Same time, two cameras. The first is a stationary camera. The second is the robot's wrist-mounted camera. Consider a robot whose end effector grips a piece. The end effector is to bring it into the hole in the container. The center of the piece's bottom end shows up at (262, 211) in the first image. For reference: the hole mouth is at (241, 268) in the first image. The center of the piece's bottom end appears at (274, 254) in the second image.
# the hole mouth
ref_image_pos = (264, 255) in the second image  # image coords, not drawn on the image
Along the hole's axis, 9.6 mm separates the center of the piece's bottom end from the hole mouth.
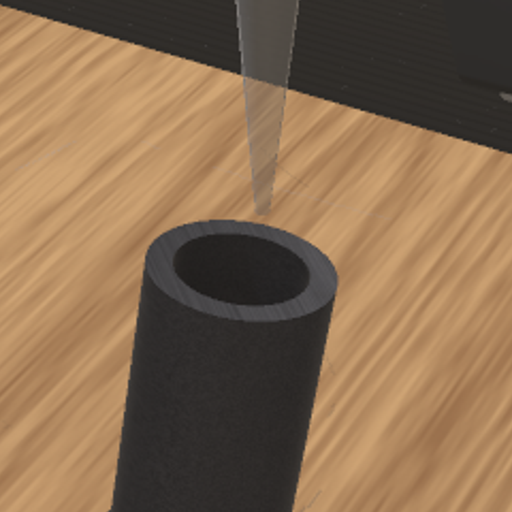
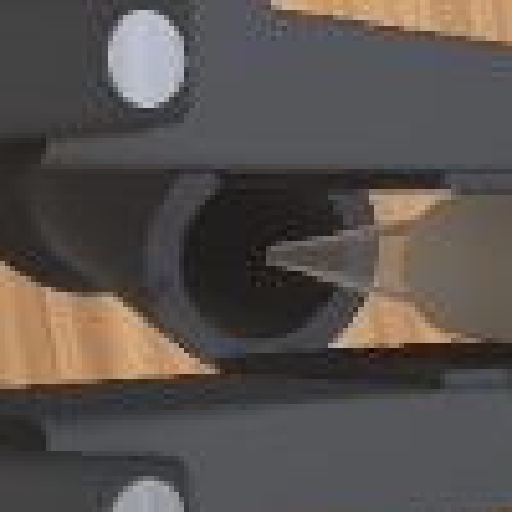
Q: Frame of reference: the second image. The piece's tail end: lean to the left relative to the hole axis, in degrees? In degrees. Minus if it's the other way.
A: -1
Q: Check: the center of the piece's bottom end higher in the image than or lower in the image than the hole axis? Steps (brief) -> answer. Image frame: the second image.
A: Tip at (274, 254), hole at (264, 255)
Gap along the axis ≈ 9.6 mm
Pushed straight in, it lands at (234, 229)
Its miss has a component of 29.7 px toward the top of the picture
Scale that way ≈ 11.2 px/mm
Offset = 29.7 / 11.2 = 2.7 mm
Answer: higher
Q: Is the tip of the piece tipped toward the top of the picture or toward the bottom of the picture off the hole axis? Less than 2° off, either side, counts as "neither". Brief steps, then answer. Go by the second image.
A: Tip at (274, 254)
30 mm back along its center line: (429, 262)
If it were straight, that would be at (426, 349)
The difference has a component of 83.7 px toward the top of the picture
At about 13.41 px/mm, that's 83.7 / 13.41 = 6.2 mm
Its tail end leans asin(6.2 / 30) = 12° that way, so its tip points toward the bottom of the picture
Answer: down
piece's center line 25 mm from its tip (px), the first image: (267, 14)
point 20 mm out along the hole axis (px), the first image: (268, 107)
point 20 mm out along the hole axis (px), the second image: (355, 312)
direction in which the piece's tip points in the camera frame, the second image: [-0.49, 0.00, 0.87]
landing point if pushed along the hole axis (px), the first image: (249, 286)
